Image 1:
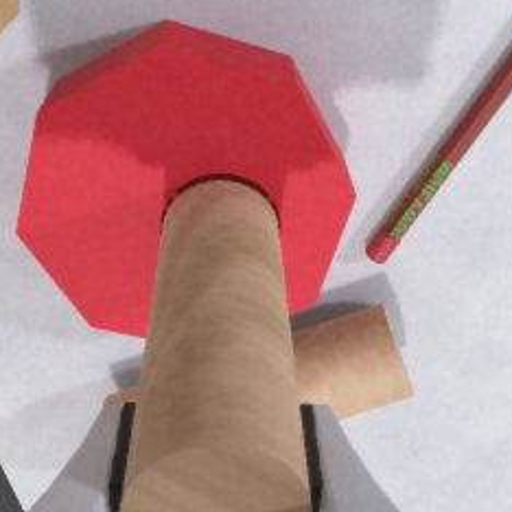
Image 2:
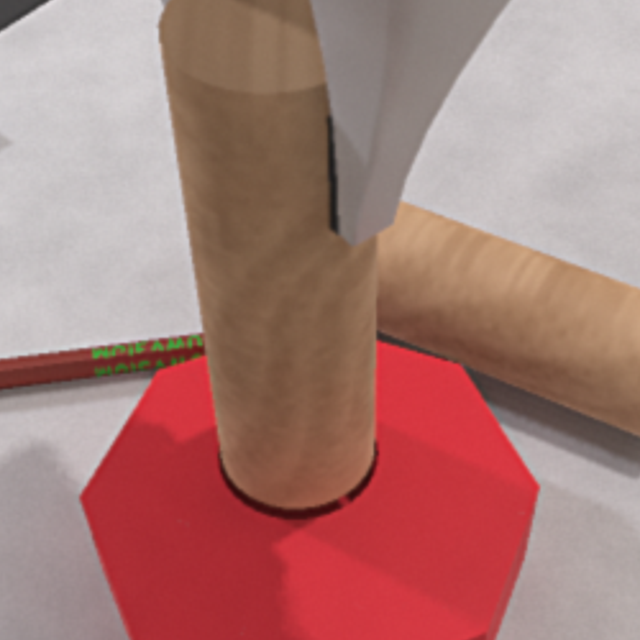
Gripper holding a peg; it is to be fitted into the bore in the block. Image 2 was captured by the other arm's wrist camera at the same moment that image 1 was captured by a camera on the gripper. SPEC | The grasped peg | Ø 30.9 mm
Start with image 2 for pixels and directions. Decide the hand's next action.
It's lined up and straight, so guide it straight in.
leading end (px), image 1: x=220, y=233
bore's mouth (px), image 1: x=221, y=228
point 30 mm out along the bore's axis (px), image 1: x=219, y=288
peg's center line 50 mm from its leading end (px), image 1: x=219, y=346
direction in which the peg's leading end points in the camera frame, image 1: [-0.08, -0.48, 0.88]
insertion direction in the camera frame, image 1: [-0.07, -0.47, 0.88]
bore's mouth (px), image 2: x=298, y=453
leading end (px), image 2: x=297, y=445
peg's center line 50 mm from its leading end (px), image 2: x=285, y=264
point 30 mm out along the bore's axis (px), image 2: x=292, y=354
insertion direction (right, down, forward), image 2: [0.00, 0.58, 0.82]
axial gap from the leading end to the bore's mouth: 2.7 mm
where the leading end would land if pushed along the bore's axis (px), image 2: x=298, y=453
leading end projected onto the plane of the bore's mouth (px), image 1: x=221, y=228
